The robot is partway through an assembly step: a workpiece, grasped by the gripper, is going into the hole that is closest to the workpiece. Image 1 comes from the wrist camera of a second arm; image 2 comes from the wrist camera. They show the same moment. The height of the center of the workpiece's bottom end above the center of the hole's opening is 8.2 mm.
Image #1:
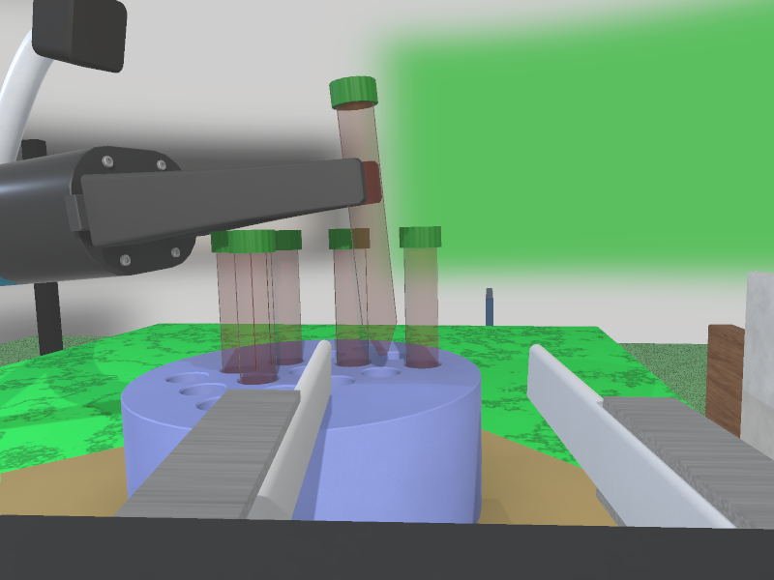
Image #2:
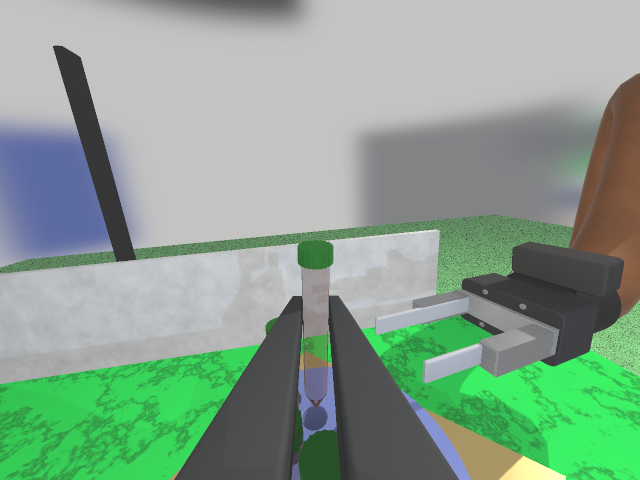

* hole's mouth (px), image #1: (380, 371)
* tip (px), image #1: (383, 354)
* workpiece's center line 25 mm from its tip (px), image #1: (376, 297)
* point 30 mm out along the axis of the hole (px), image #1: (378, 303)
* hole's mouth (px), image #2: (314, 417)
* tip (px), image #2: (316, 404)
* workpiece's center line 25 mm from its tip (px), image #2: (315, 375)
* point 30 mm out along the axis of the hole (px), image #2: (310, 380)
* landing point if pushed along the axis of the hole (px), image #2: (316, 414)
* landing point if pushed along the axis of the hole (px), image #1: (383, 373)
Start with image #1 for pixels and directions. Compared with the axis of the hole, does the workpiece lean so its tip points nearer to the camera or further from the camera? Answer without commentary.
further
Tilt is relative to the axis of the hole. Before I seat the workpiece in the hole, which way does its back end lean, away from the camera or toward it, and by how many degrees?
Toward the camera, by 2.4 degrees.
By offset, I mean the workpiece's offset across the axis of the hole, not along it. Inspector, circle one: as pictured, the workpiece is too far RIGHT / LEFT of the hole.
Right
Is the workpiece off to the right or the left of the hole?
It's off to the right.
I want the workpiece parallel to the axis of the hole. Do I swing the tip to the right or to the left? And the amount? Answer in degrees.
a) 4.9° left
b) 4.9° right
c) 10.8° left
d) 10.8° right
a
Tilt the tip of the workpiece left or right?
Left
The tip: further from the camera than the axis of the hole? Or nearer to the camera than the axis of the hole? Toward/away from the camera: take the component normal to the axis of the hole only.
nearer
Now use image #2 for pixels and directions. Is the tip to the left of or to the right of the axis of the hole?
right
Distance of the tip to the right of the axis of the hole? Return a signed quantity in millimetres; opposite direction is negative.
1.9
